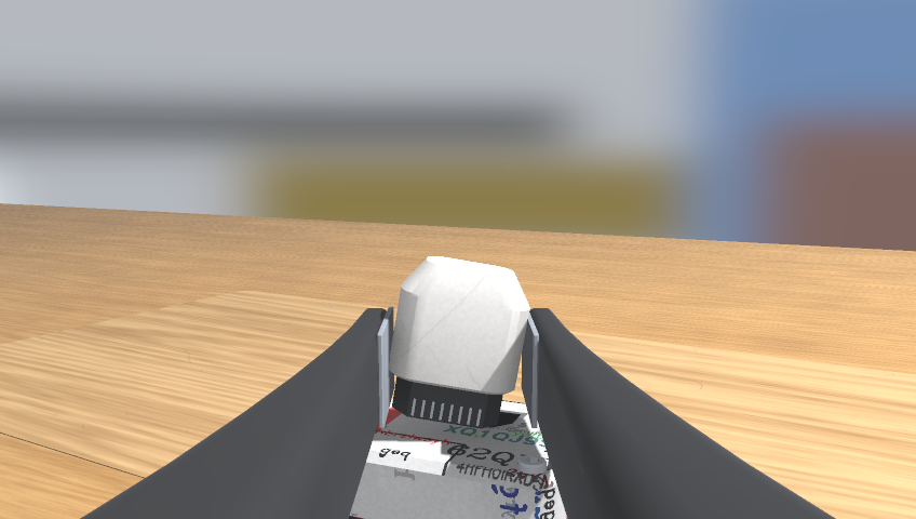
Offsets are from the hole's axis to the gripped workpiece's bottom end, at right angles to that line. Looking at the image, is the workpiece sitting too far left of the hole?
Yes
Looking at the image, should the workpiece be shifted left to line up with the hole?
No
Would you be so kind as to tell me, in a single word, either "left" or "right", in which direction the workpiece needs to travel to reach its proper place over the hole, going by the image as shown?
right
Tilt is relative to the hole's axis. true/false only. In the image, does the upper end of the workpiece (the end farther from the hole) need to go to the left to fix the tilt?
true
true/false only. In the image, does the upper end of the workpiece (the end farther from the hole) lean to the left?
false
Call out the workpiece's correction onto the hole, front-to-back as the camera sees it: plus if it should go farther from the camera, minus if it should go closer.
+9.6 mm
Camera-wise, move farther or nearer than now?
Farther
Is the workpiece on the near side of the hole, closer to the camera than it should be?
Yes
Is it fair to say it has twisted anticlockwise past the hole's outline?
Yes
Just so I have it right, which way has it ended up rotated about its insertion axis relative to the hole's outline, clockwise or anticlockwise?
Anticlockwise
